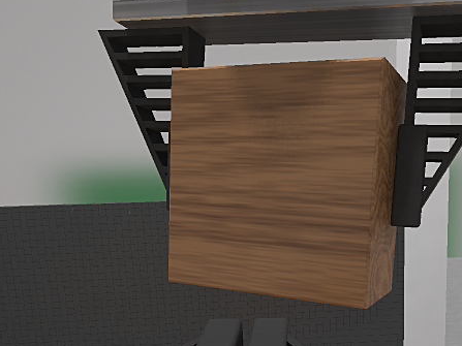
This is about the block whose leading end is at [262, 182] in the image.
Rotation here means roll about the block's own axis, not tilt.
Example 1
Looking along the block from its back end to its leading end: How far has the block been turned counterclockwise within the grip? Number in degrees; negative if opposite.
-0.1
